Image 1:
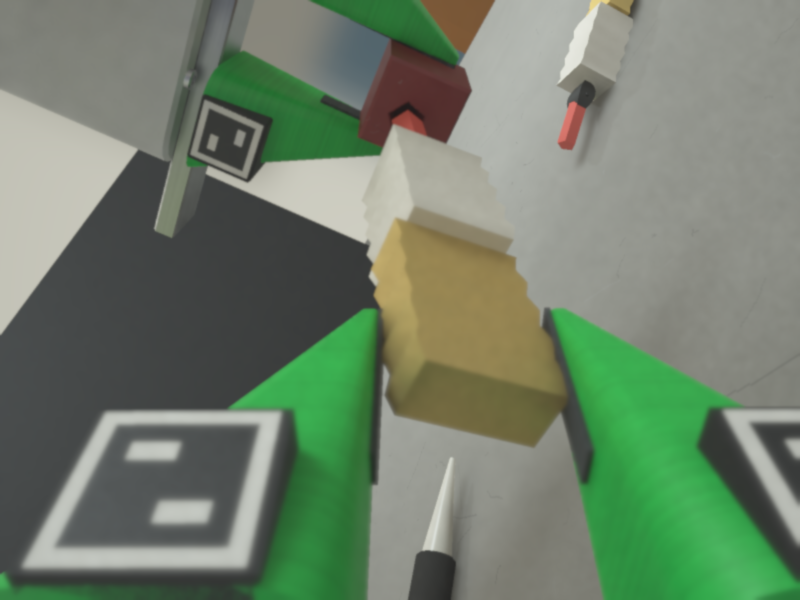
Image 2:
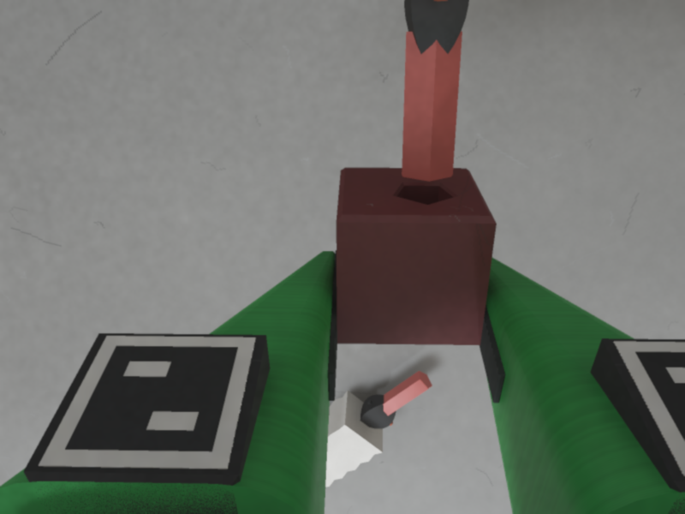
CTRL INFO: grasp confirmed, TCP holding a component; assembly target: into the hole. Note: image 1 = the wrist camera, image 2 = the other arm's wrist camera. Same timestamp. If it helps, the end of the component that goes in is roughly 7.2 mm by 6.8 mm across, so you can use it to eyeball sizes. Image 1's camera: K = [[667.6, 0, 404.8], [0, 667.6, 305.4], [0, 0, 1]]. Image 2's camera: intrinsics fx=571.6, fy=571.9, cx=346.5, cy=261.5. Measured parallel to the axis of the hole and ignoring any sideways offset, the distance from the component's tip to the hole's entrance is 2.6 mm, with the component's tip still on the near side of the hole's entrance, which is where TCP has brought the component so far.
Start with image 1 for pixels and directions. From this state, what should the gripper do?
Tilt the component's back end 5° left, pivoting on its leading end. Then guide it straight in.
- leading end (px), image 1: [406, 125]
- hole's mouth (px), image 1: [406, 121]
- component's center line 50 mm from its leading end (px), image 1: [434, 229]
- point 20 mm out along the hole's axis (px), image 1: [407, 152]
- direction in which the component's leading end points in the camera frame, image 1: [-0.10, -0.58, 0.81]
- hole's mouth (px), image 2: [424, 191]
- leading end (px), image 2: [426, 174]
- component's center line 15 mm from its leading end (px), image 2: [431, 63]
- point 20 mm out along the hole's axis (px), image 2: [434, 44]
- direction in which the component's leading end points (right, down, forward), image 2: [0.01, 0.92, 0.39]
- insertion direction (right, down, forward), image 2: [0.00, 0.88, 0.47]
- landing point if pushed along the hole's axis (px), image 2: [425, 191]
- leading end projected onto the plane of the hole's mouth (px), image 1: [406, 121]
